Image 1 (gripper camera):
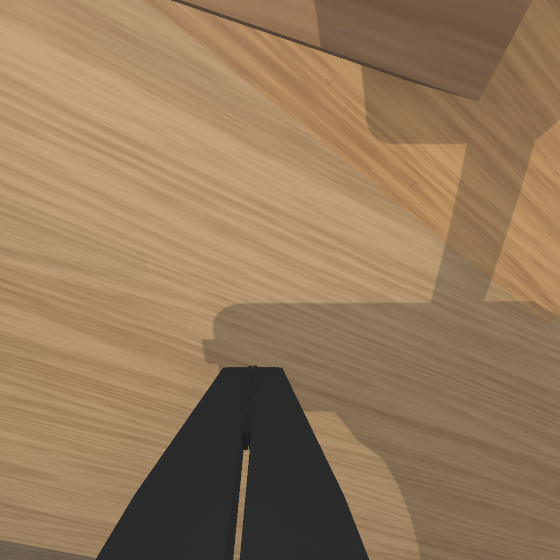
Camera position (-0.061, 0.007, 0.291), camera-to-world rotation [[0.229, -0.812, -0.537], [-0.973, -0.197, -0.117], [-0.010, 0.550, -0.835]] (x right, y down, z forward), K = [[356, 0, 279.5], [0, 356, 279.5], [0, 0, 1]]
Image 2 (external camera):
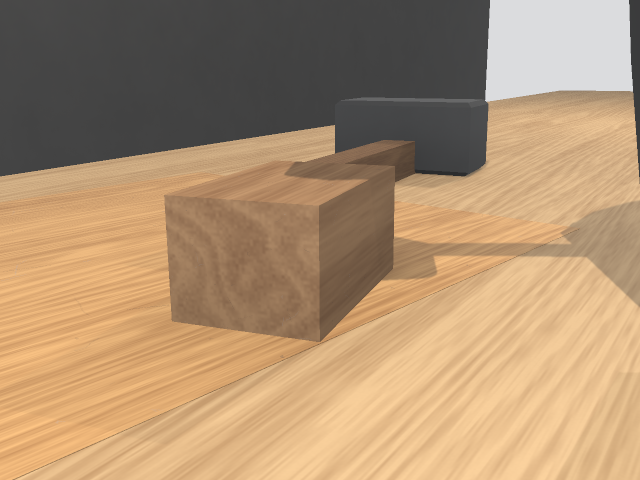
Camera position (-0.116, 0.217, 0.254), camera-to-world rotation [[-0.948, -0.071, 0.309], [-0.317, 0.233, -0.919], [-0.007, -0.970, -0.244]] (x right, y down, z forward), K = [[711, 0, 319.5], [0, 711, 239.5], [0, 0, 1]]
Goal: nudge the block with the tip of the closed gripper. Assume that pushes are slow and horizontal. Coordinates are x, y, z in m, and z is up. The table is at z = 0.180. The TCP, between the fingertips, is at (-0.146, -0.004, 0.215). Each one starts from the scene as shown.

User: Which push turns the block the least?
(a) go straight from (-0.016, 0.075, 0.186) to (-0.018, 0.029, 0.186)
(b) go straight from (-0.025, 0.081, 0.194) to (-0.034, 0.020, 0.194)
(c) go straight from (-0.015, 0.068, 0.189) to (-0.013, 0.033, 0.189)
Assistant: (b)
